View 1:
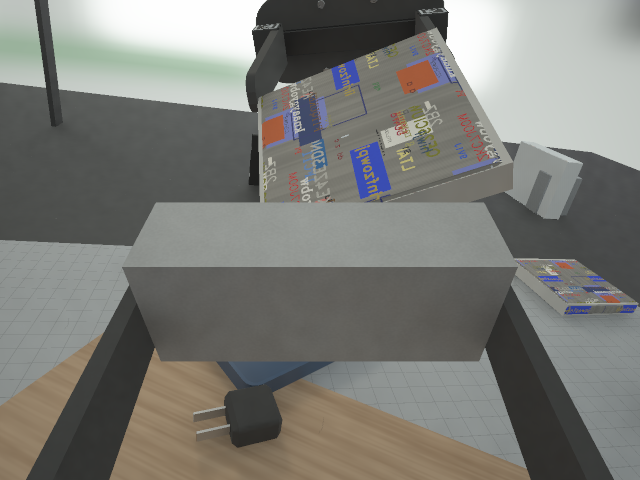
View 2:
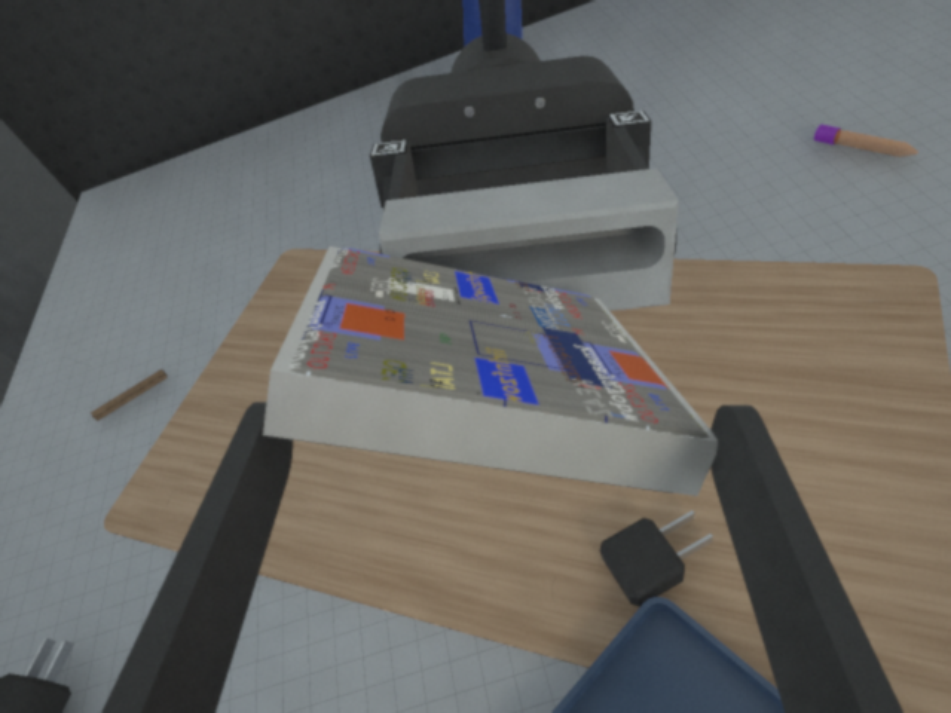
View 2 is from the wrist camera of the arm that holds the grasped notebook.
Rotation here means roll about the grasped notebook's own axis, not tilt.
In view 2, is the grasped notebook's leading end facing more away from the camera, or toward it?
Away
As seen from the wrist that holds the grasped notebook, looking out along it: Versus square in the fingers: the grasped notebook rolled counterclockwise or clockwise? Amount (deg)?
14 deg clockwise
